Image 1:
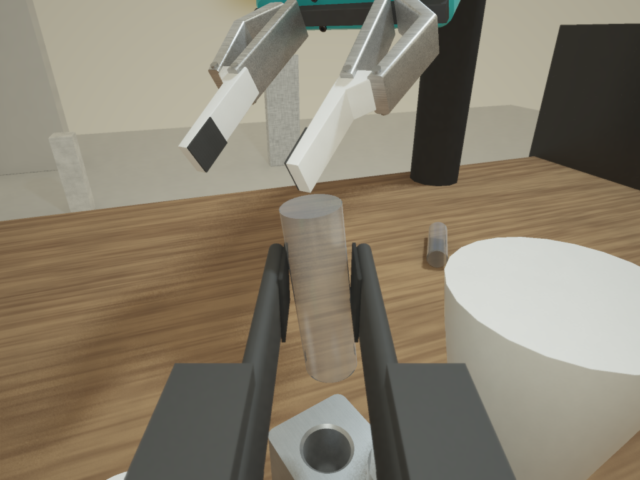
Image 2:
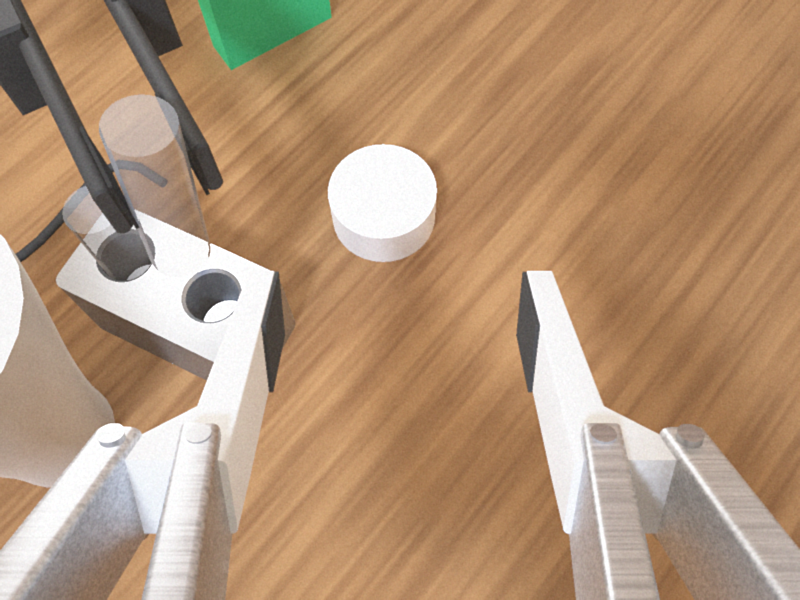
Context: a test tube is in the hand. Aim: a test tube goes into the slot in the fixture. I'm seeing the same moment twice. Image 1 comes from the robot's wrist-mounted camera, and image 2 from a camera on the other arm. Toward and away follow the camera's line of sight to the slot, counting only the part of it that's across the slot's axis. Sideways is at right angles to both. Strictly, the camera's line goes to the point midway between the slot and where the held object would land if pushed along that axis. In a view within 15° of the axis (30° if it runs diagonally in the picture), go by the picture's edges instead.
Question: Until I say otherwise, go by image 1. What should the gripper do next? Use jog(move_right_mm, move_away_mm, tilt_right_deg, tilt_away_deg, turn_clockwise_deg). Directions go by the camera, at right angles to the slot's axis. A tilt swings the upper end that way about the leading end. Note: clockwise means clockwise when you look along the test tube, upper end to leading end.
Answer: jog(-1.4, -3.3, 6, 0, 0)
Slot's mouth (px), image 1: (326, 447)
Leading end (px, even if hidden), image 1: (331, 364)
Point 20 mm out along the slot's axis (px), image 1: (327, 414)
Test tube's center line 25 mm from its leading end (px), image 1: (324, 312)
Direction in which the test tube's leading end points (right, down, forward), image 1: [0.11, 0.89, 0.45]
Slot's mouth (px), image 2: (211, 295)
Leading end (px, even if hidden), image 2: (180, 252)
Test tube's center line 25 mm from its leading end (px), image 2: (167, 211)
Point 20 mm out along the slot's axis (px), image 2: (198, 273)
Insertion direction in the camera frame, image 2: [0.01, 0.40, 0.92]
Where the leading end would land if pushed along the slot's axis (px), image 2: (211, 303)
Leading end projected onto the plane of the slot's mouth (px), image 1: (330, 440)
